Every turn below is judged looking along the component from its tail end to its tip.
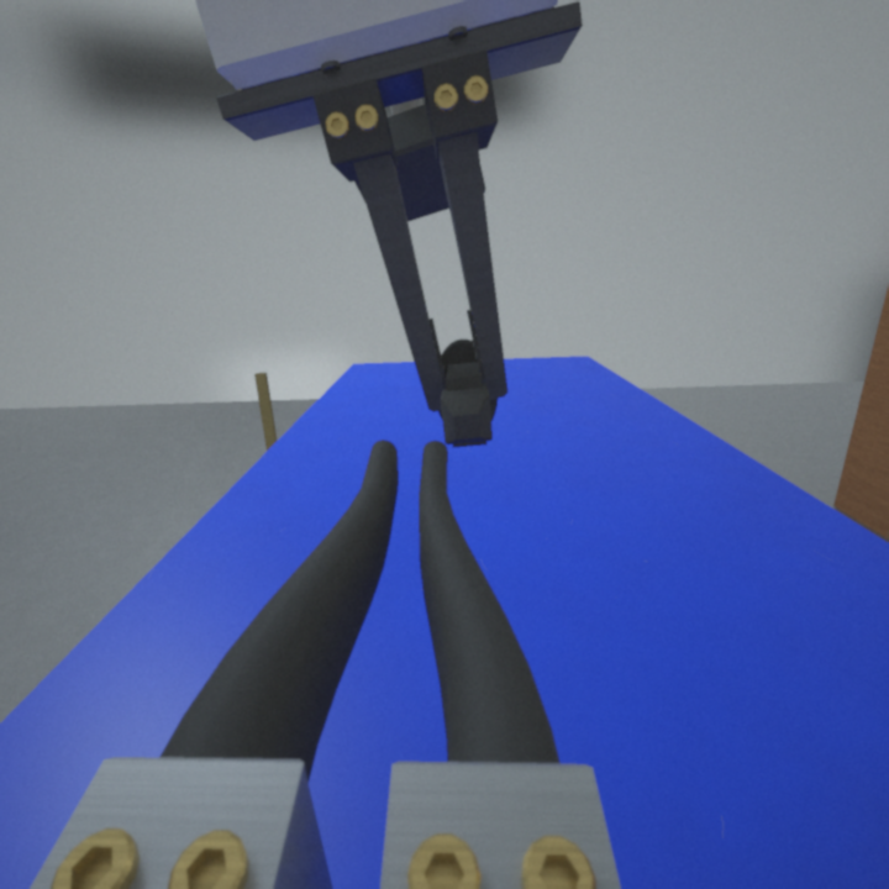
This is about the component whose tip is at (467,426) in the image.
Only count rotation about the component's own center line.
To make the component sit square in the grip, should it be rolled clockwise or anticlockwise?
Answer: clockwise
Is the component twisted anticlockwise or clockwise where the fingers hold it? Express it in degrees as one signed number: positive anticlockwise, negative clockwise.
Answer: 7
